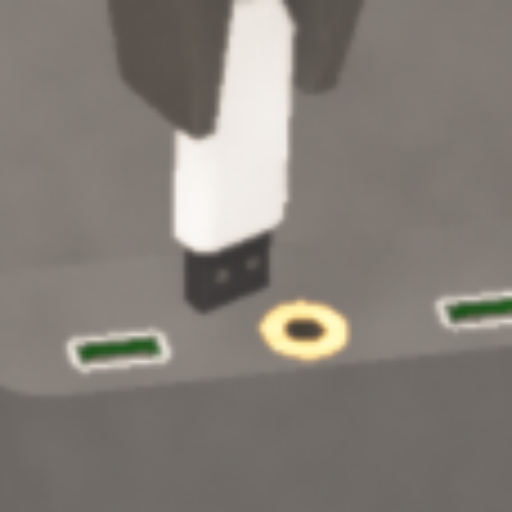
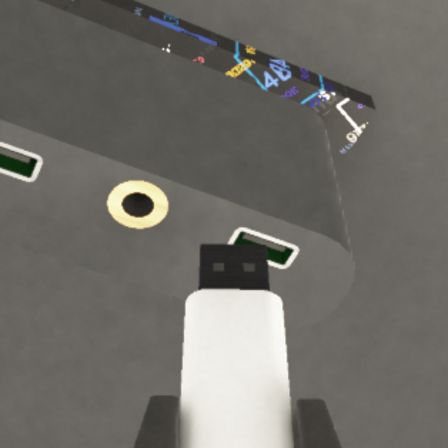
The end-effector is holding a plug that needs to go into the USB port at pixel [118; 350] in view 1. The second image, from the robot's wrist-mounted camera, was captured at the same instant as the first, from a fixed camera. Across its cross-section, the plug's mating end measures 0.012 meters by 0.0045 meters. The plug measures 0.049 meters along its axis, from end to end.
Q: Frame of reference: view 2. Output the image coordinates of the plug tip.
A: [233, 252]

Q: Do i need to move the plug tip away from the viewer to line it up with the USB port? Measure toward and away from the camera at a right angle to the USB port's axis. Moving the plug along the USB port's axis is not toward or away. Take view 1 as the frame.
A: Yes

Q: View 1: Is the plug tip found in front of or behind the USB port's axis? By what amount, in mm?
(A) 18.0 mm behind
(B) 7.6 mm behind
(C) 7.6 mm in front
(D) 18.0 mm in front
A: C

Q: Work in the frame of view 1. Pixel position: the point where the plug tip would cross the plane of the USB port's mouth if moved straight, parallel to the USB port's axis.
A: [218, 390]

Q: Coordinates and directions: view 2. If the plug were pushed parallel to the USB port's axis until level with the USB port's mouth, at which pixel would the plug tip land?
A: [232, 190]

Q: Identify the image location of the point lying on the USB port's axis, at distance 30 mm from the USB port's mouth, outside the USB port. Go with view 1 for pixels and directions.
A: [128, 186]

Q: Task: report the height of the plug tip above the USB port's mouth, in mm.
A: 17.8 mm

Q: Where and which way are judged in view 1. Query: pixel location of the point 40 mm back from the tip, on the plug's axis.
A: [236, 53]

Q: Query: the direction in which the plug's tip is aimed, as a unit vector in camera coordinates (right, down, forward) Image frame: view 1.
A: [0.00, 0.75, 0.66]

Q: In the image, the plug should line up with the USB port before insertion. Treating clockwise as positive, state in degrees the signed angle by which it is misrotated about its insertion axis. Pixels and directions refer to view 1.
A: -23°

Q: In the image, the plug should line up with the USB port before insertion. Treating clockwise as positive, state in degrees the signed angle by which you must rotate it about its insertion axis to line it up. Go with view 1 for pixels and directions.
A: +23°

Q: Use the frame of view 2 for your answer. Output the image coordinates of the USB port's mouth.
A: [262, 248]

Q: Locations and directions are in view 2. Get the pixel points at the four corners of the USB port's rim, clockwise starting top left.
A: [240, 230], [295, 249], [284, 265], [230, 247]

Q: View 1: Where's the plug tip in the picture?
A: [226, 294]

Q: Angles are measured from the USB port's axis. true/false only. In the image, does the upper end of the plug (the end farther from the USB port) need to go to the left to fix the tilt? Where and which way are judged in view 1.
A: false

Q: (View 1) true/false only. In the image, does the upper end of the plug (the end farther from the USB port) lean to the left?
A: true

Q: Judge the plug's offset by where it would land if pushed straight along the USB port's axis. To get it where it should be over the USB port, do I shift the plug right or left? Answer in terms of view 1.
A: left

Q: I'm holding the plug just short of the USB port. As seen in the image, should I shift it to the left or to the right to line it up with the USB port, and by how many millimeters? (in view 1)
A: To the left, 14.9 mm

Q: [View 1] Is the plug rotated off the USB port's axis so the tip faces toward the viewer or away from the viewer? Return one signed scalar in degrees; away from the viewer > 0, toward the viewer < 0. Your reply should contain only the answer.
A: -2

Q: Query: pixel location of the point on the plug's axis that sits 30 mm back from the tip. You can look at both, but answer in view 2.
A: [235, 401]

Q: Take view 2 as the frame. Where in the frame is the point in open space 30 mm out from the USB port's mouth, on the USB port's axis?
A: [270, 365]

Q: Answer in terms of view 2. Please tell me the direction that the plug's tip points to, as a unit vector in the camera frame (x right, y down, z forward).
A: [0.01, -0.53, 0.85]

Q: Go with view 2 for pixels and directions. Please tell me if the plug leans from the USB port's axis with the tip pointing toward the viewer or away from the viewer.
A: Toward

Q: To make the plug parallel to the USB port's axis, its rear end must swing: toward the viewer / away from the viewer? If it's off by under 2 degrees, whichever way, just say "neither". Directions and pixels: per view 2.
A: Toward
